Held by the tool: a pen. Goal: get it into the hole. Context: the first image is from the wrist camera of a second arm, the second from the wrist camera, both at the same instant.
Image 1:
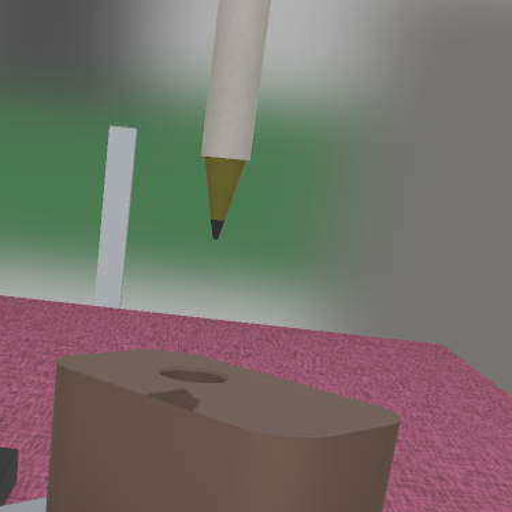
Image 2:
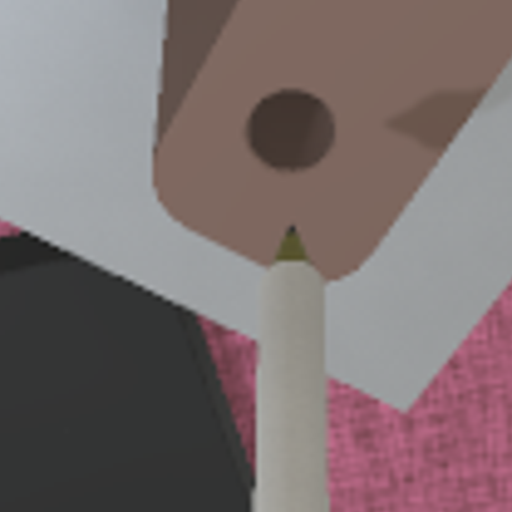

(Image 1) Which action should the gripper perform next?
It's lined up and straight, so push it straight in.
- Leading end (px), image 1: (215,239)
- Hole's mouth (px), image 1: (193,374)
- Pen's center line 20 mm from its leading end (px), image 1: (231,106)
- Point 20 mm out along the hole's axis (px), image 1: (208,253)
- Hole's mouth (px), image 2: (291,133)
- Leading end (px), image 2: (291,227)
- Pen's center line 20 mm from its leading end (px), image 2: (291,328)
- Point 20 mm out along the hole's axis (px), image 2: (291,222)
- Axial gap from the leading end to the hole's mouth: 22.4 mm
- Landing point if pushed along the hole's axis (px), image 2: (291,127)
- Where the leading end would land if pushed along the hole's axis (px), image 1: (198,375)
